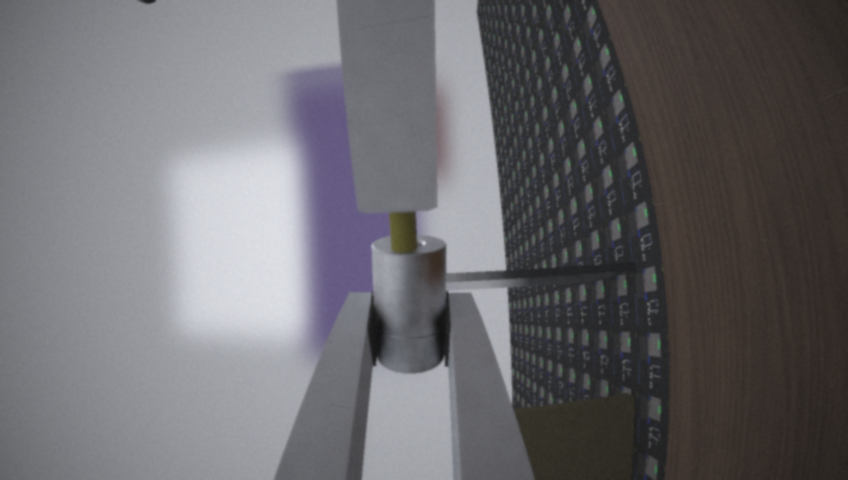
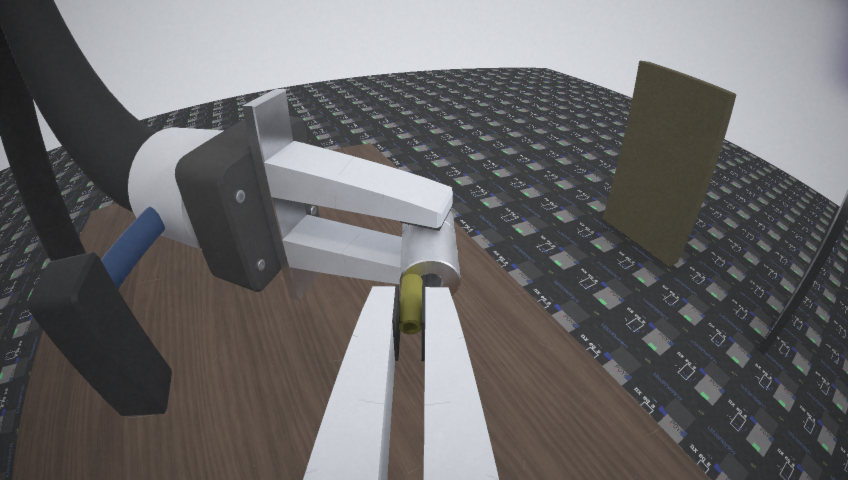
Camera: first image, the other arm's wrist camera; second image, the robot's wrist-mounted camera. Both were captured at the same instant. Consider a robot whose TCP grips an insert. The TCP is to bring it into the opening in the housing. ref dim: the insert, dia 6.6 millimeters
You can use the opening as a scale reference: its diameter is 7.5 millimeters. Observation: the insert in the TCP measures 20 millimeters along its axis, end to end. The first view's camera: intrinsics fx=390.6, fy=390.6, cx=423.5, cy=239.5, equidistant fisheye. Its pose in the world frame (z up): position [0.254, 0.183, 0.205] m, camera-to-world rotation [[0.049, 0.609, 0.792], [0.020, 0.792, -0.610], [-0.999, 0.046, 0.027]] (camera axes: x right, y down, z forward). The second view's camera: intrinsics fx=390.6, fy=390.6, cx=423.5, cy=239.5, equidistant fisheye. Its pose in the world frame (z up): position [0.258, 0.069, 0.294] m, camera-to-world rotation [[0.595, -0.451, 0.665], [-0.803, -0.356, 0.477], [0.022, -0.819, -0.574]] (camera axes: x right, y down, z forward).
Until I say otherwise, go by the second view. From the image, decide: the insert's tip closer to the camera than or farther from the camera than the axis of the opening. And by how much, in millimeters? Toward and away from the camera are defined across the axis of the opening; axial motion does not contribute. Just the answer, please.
closer, 1.0 mm

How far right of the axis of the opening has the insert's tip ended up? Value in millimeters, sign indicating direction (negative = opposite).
-5.7

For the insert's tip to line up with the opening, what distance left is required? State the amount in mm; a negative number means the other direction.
-5.7

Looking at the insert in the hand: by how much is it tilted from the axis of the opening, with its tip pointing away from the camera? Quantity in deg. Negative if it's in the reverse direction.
2

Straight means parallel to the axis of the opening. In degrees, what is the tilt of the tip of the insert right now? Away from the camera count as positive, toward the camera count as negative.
+2°

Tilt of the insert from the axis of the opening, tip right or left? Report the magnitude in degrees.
right, 1°
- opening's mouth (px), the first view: (409, 243)
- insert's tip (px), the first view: (404, 248)
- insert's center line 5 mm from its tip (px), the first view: (403, 229)
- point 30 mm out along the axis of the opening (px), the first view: (408, 126)
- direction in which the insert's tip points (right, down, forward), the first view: [0.04, 0.96, 0.28]
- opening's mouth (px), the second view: (430, 283)
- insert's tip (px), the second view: (412, 281)
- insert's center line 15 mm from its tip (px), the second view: (410, 315)
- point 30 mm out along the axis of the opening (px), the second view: (432, 361)
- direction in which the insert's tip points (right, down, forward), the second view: [0.01, -0.58, 0.81]
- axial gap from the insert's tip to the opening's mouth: 0.2 mm
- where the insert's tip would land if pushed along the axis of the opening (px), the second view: (412, 280)
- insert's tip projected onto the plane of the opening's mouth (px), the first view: (404, 249)
